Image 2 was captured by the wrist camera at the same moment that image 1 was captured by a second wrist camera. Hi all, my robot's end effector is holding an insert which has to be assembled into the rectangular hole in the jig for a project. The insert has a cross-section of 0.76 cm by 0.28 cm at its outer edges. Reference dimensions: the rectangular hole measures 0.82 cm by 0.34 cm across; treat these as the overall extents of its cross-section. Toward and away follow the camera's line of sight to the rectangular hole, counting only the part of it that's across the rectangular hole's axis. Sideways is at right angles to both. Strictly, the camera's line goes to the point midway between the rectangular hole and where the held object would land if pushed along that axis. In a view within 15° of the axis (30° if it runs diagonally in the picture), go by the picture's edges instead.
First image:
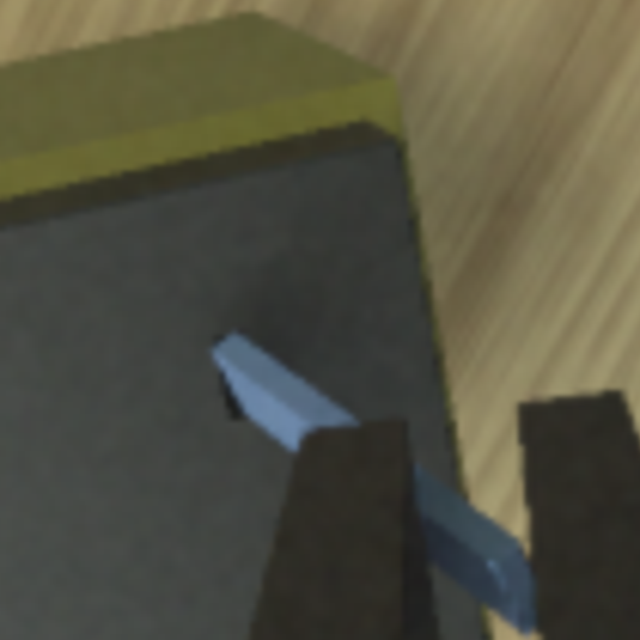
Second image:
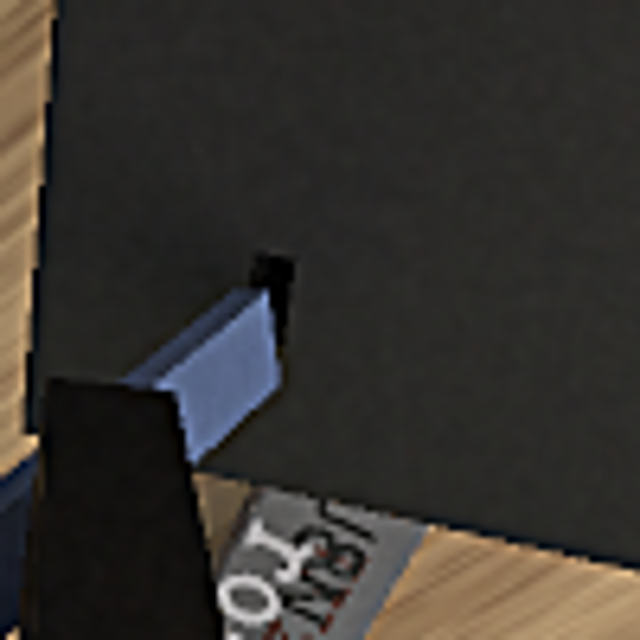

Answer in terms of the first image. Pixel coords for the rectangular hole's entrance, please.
(238, 376)
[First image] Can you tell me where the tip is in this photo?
(239, 372)
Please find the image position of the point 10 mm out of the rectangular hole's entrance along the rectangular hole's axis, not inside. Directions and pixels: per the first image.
(252, 402)
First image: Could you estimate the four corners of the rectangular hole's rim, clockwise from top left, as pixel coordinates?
(212, 339), (247, 331), (263, 413), (229, 421)
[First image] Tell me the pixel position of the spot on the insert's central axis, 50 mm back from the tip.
(512, 581)
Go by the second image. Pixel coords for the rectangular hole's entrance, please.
(268, 299)
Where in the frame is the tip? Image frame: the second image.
(259, 336)
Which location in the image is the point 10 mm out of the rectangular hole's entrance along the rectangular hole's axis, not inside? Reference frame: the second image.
(243, 370)
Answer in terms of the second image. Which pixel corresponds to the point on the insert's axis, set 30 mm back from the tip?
(73, 495)
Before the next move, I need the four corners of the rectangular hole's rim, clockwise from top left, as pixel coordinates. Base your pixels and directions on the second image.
(253, 251), (296, 259), (283, 346), (241, 337)
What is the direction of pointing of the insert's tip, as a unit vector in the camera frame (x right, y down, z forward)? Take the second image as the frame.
[0.48, -0.27, 0.83]
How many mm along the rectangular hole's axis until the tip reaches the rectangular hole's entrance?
3.3 mm
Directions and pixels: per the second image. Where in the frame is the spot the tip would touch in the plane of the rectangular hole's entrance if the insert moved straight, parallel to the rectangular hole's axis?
(267, 312)
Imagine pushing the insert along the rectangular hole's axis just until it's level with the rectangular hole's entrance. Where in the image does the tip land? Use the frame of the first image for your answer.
(235, 364)
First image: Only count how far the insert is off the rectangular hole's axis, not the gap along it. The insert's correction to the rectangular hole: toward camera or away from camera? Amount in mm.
Away from camera, 1.2 mm.
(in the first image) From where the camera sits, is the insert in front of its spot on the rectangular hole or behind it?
in front
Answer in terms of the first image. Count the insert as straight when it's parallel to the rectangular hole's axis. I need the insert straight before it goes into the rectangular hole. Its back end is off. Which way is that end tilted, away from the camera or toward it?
Away from the camera.
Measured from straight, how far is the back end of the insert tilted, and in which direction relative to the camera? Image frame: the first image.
12.4°, away from the camera
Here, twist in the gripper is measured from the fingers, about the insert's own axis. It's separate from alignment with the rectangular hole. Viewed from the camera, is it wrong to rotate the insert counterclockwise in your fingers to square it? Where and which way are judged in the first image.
Yes
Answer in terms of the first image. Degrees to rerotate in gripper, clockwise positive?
+16.3°
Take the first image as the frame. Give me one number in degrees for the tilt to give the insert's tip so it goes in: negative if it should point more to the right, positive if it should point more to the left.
-11.4°
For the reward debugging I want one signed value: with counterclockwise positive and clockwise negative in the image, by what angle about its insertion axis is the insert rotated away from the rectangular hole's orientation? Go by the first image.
17.5°
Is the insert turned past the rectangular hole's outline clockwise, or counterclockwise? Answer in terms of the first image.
counterclockwise
